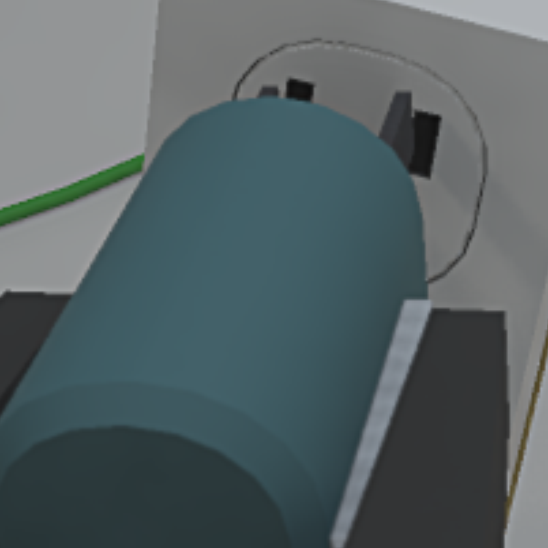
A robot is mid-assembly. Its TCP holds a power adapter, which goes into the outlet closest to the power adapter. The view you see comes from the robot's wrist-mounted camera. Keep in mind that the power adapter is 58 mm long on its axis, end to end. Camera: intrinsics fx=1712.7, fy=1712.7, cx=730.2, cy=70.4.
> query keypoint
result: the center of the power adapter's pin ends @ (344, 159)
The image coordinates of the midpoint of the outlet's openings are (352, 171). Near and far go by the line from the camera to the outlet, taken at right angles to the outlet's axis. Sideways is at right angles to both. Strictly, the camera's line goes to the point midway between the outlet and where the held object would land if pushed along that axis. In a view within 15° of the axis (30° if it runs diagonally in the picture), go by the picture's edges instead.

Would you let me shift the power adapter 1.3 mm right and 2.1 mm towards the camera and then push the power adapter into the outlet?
Not yet. That move goes the wrong way. Swing the power adapter's back end 4° left, pivoting on its leading end. Roll it 12° clockwise, as seen from its back end. Move the power adapter 1.3 mm right and 2.1 mm away from the camera. Then slide it straight in.
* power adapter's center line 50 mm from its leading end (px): (194, 527)
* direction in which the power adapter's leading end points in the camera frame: [0.02, -0.49, 0.87]
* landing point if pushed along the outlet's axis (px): (349, 150)
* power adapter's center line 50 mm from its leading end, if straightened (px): (148, 510)
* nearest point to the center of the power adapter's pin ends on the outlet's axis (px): (347, 181)
